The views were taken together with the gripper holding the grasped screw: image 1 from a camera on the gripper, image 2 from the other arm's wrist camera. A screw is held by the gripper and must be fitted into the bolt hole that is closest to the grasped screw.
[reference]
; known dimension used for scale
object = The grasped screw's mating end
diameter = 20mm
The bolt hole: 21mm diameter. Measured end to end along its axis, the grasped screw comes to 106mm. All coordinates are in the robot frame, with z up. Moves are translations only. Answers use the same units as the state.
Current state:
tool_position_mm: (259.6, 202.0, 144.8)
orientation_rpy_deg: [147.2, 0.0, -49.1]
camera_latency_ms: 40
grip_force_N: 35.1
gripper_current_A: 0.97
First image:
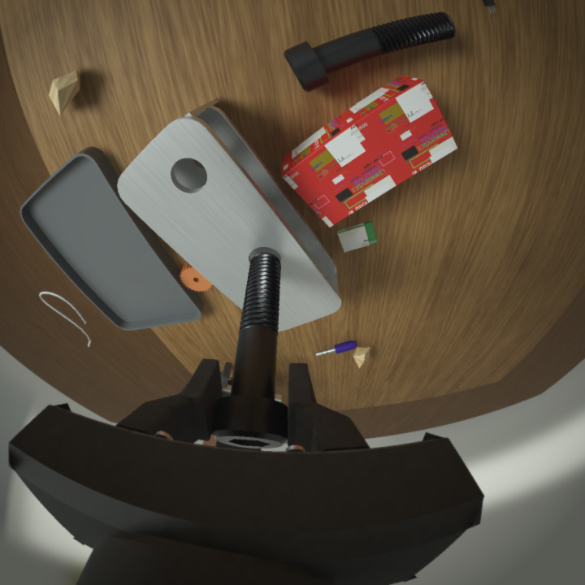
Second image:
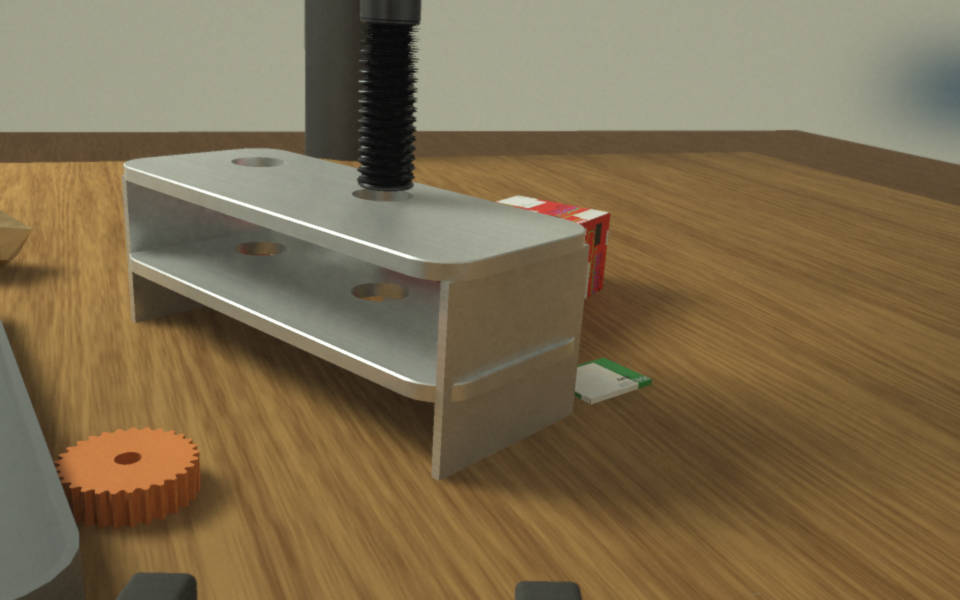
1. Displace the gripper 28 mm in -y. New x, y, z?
(259.6, 174.0, 144.8)

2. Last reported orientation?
[147.2, 0.0, -49.1]
